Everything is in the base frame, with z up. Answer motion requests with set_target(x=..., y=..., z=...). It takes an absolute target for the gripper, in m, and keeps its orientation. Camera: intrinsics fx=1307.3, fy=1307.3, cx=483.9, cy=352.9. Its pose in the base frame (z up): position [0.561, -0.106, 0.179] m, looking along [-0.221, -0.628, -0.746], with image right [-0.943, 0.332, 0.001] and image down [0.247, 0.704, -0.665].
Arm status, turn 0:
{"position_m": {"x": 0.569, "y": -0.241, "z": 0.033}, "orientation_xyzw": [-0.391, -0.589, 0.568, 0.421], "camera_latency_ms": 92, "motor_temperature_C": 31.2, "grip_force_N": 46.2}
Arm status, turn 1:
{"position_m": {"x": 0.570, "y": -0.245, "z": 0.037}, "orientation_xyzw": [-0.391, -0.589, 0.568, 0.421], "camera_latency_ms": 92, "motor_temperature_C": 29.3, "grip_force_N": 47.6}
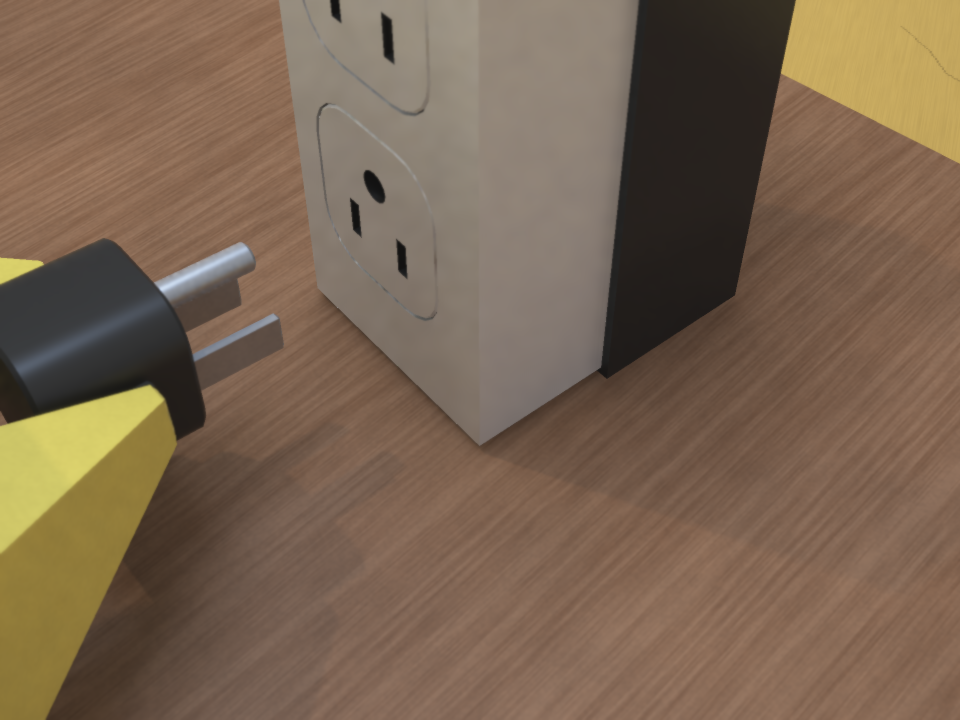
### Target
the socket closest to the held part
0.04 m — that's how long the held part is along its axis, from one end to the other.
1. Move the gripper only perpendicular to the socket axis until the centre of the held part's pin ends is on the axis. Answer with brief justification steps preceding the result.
Now at {"x": 0.570, "y": -0.245, "z": 0.037}
Move by {"x": -0.001, "y": 0.002, "z": 0.003}
x: 0.570 - 0.001 = 0.569
y: -0.245 + 0.002 = -0.243
z: 0.037 + 0.003 = 0.040
Answer: set_target(x=0.569, y=-0.243, z=0.040)
